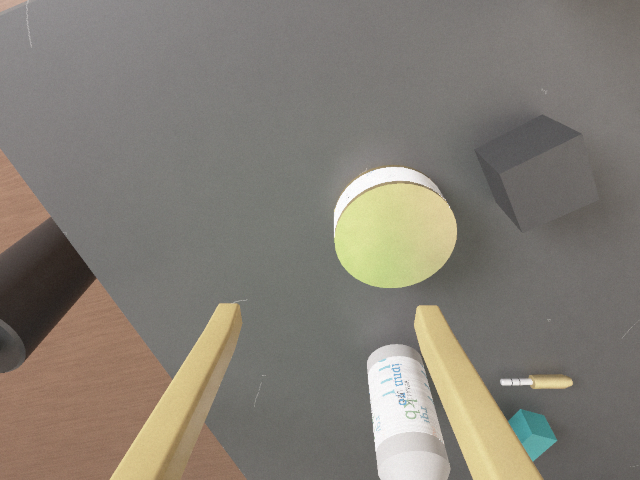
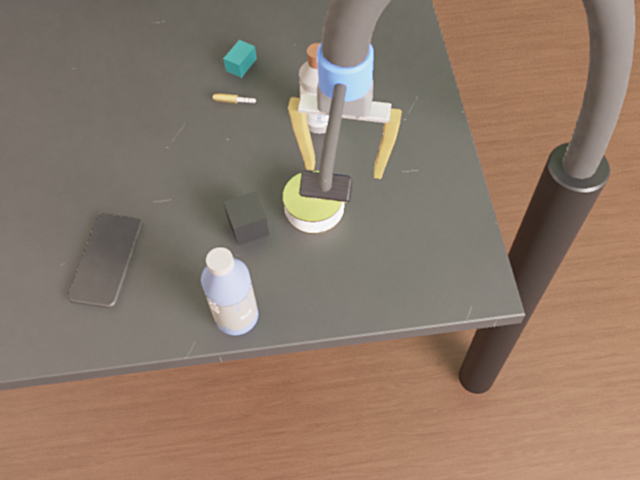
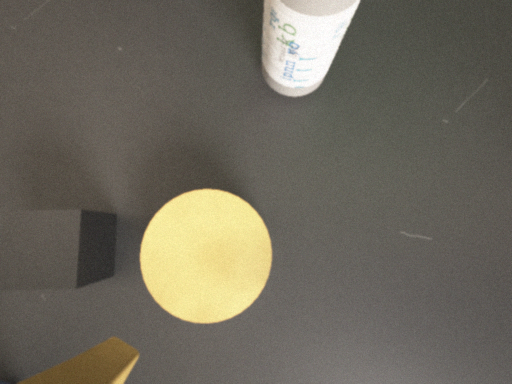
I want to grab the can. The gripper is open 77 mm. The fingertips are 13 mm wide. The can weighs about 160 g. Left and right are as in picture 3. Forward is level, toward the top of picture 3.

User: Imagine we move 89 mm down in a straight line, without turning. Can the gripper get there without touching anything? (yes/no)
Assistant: yes
